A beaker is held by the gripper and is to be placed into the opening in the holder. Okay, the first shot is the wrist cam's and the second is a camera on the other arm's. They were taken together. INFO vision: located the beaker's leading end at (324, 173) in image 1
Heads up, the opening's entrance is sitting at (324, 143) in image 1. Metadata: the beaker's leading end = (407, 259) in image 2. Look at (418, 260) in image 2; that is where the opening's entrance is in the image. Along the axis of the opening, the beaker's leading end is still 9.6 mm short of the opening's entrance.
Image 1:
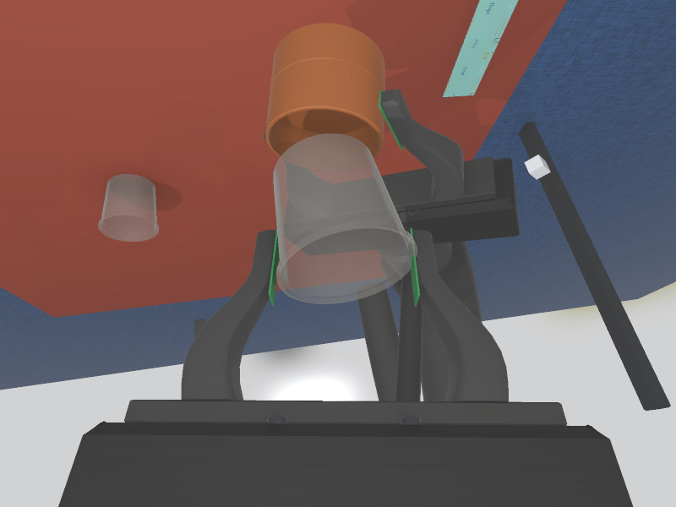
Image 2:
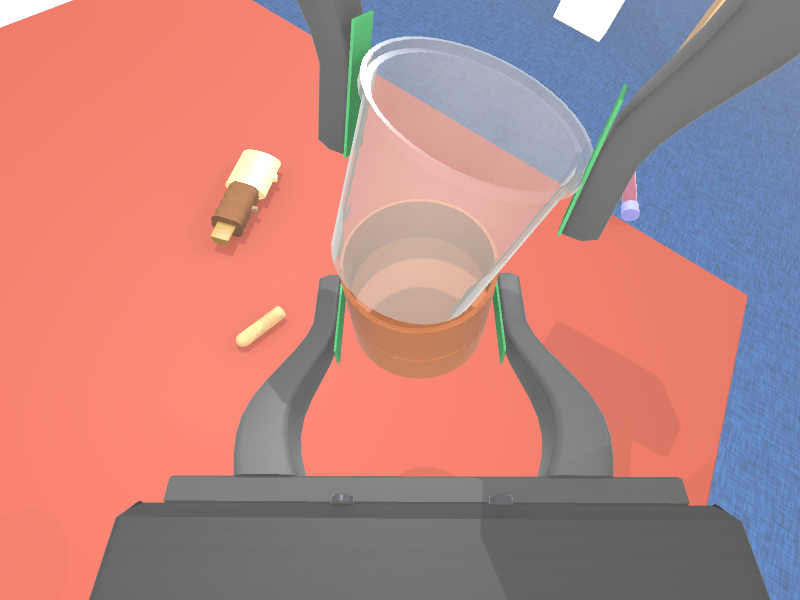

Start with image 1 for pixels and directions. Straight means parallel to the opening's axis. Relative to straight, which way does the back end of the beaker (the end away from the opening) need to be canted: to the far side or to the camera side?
Far side
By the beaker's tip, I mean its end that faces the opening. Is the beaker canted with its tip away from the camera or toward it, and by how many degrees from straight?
Tip away from the camera, 17°
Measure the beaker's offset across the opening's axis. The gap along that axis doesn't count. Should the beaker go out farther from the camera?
No
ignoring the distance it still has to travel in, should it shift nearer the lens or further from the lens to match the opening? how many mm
nearer the lens, 6.8 mm
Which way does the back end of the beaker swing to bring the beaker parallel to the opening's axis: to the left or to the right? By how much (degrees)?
Left, 13°
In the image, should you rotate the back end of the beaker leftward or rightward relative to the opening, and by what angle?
Leftward, 13°
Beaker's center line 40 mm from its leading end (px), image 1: (344, 256)
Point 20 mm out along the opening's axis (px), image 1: (321, 190)
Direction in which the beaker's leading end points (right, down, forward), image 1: [-0.20, -0.82, 0.53]
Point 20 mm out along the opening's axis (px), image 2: (418, 216)
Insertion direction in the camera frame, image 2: [0.04, 0.48, 0.87]
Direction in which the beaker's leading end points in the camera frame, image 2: [-0.30, 0.58, 0.76]
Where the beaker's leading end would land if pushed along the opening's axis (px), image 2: (408, 278)
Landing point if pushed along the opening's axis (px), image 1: (325, 152)
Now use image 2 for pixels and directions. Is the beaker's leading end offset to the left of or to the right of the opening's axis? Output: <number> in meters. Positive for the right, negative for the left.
-0.0030
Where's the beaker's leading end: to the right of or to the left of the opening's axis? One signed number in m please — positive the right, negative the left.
-0.0030
